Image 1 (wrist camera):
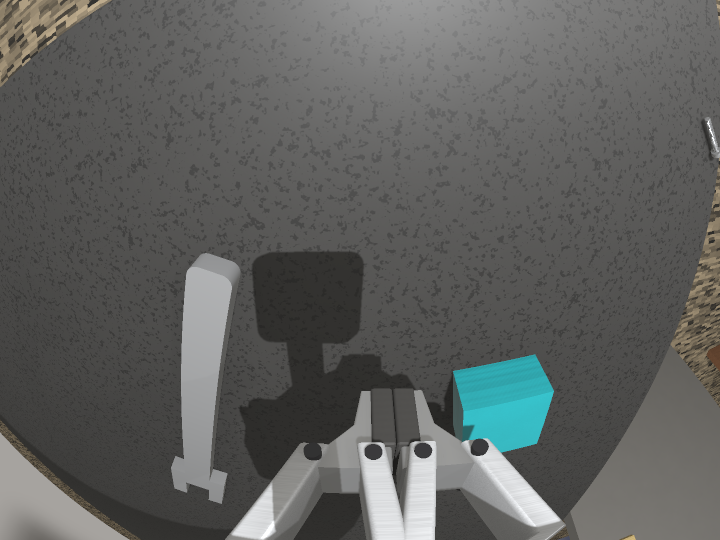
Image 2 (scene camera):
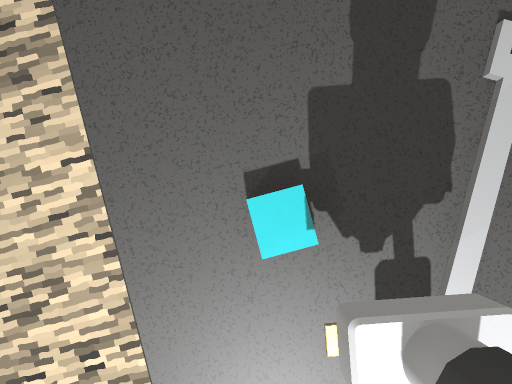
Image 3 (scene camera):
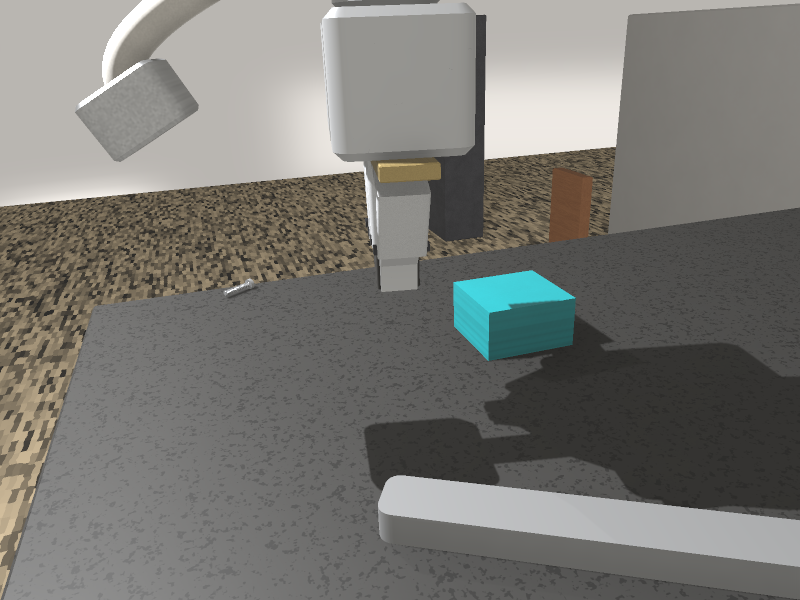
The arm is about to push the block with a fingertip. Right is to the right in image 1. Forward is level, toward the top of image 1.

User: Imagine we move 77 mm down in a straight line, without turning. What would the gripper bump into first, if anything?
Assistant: The table
